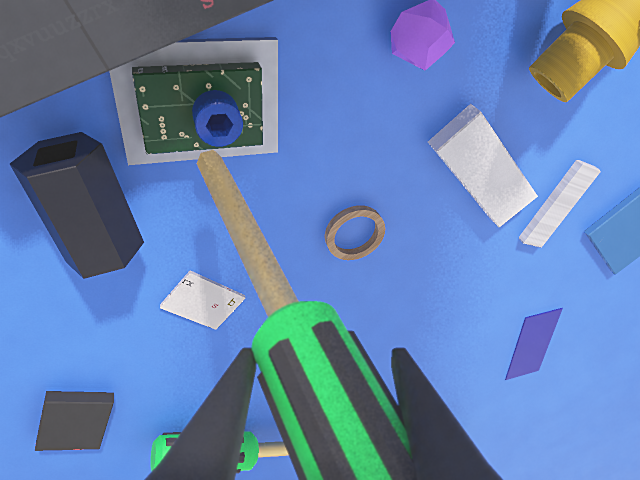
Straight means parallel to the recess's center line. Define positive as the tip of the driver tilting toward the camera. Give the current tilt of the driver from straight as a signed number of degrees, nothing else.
7

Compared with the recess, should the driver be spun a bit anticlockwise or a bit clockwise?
clockwise

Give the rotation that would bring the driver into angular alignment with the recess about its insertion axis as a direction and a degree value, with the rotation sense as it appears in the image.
clockwise 6 deg

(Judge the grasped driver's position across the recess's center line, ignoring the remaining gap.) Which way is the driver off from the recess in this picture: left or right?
left

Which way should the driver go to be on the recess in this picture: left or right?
right

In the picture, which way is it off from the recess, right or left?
left

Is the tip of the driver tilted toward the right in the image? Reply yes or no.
no

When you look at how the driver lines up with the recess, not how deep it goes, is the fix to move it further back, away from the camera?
No
